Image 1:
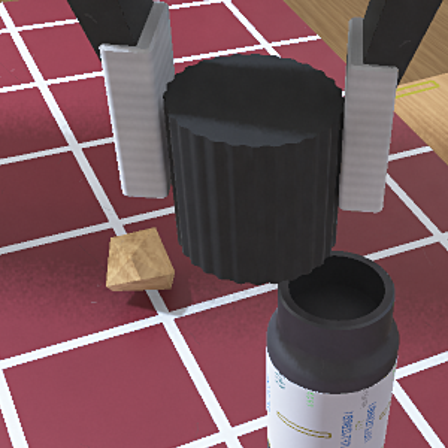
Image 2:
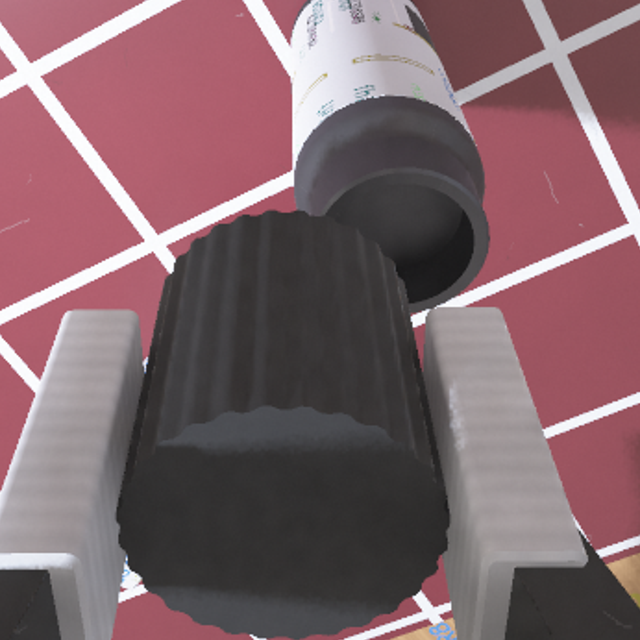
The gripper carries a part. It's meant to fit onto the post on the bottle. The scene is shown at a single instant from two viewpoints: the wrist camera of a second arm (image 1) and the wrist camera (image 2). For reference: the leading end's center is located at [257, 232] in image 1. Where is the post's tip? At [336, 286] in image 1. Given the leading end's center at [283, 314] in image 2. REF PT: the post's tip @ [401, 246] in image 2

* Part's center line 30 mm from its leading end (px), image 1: [255, 102]
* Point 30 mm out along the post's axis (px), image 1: [345, 173]
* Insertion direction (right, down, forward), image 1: [-0.09, 0.68, 0.72]
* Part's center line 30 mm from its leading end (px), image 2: [283, 521]
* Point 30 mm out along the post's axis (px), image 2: [434, 406]
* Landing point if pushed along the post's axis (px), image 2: [283, 248]
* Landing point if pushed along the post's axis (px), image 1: [258, 283]
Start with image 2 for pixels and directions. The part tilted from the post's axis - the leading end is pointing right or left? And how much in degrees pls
0°
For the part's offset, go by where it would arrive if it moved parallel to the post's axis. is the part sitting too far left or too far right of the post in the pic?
too far left
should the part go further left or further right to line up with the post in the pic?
further right
